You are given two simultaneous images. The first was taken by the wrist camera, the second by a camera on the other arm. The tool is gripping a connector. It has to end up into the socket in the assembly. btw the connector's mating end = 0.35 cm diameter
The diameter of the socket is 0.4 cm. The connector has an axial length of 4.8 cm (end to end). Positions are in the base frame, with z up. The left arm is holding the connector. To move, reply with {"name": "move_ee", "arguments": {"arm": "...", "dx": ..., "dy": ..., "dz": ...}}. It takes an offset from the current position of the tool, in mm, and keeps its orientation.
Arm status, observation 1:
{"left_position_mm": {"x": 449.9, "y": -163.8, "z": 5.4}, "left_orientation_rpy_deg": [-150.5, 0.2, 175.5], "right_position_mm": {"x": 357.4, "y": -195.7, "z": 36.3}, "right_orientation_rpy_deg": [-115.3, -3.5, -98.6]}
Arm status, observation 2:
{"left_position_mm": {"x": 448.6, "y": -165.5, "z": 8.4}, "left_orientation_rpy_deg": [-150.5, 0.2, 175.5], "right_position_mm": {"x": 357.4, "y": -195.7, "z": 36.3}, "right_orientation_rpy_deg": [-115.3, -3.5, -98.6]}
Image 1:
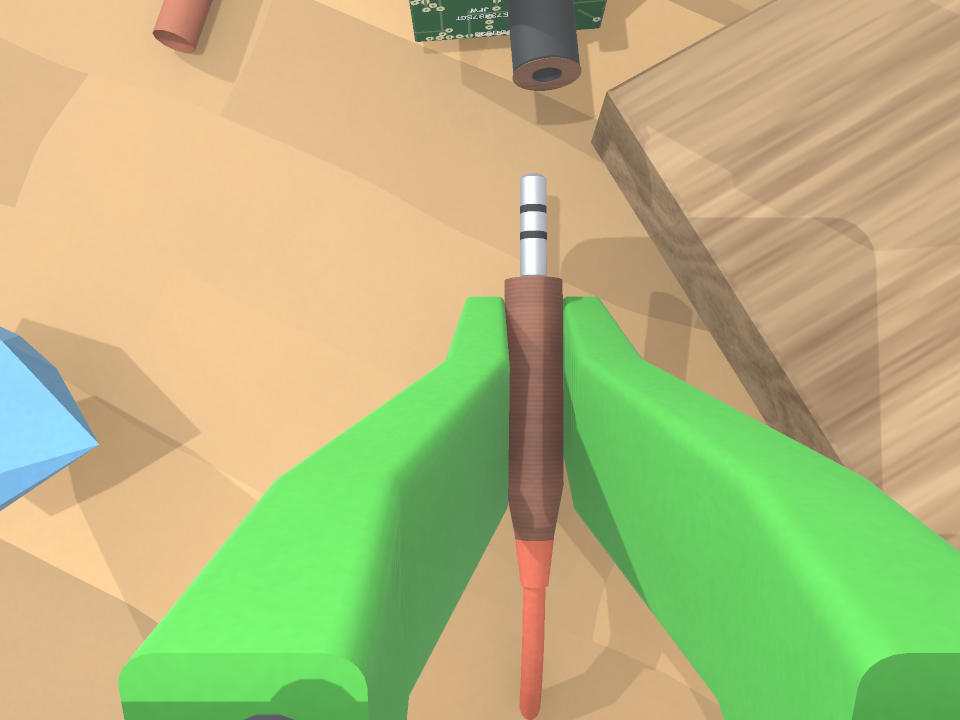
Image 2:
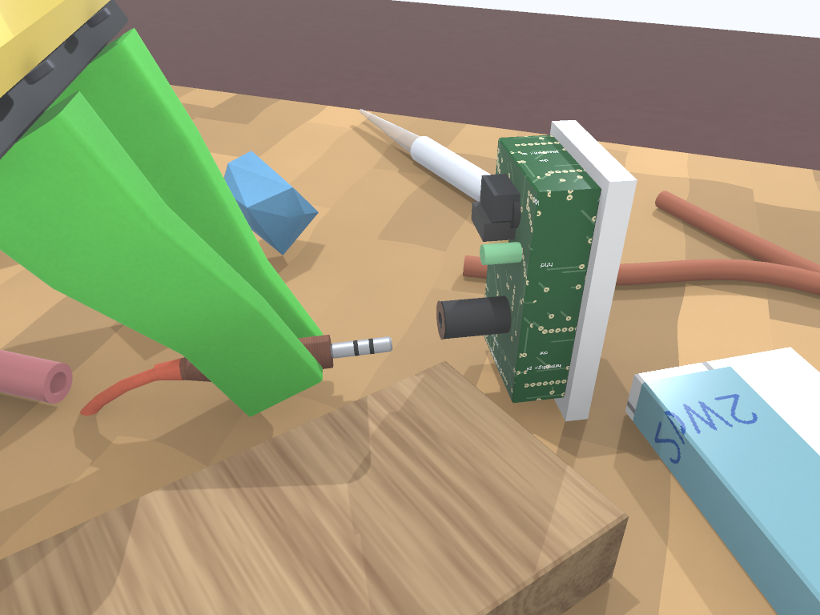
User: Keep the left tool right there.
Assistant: {"name": "move_ee", "arguments": {"arm": "left", "dx": 0.0, "dy": 0.0, "dz": 0.0}}

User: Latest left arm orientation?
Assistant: [-150.5, 0.2, 175.5]
